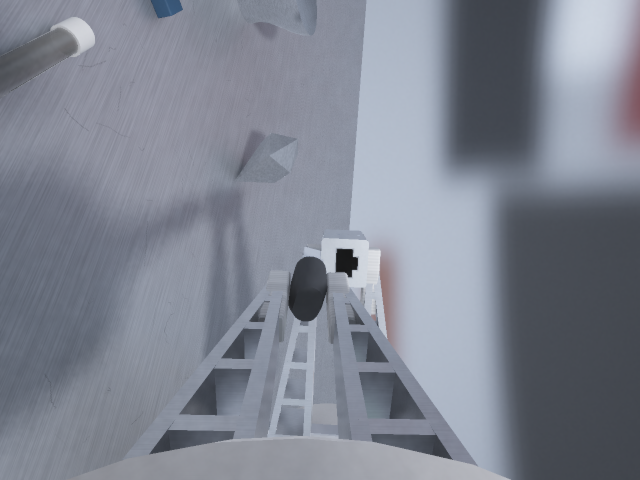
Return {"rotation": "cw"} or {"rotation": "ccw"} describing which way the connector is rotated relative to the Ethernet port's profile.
{"rotation": "cw"}

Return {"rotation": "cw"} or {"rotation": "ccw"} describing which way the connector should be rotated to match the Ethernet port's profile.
{"rotation": "ccw"}

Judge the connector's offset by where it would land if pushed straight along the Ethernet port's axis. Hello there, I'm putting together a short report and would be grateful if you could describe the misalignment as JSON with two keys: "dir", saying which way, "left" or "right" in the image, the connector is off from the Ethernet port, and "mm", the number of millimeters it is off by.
{"dir": "left", "mm": 14.6}

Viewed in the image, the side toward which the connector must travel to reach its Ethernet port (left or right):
Right

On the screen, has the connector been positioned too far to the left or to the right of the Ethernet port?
It has been positioned too far to the left.

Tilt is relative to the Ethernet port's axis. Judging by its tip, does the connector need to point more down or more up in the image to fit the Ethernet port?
down

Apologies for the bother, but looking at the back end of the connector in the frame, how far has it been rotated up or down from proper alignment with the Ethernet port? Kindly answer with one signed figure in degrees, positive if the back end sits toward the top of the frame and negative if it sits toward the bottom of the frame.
-12°

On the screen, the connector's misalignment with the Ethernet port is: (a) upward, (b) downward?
(a) upward

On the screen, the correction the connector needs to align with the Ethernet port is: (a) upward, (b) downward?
(b) downward

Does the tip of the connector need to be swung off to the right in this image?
Yes.
